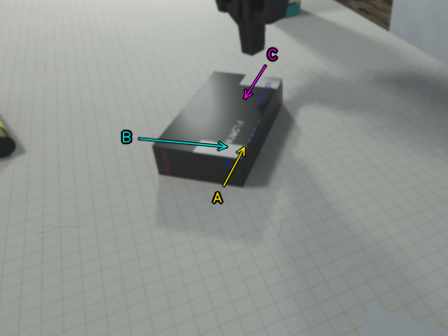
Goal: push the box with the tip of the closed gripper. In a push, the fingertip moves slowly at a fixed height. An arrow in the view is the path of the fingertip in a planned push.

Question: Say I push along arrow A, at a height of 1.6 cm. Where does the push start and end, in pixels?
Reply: From (223, 186) to (244, 147)

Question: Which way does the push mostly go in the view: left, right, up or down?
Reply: up

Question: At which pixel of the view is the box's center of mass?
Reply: (226, 121)

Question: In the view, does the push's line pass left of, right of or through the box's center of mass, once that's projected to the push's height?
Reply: Right of it

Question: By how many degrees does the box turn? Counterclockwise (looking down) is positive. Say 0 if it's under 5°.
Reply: 11
